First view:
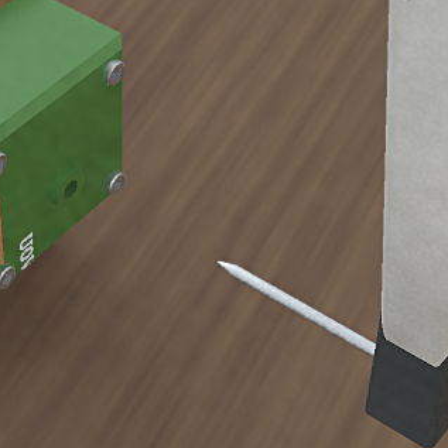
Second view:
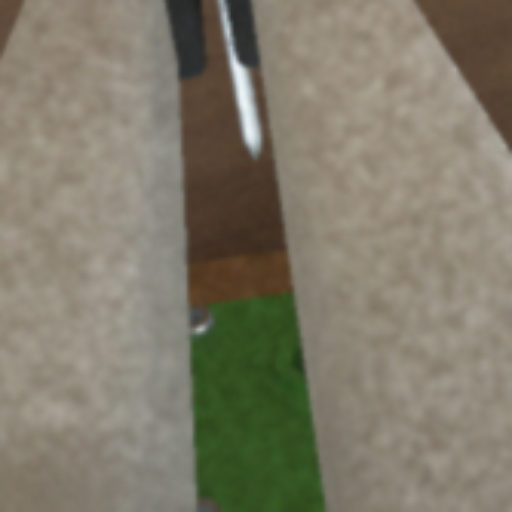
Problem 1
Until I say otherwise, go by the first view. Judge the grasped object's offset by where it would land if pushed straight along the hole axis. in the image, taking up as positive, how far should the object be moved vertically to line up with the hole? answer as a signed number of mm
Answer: -2.1 mm
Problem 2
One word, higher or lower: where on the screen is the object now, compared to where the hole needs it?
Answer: higher
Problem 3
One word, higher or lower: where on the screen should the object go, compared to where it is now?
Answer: lower
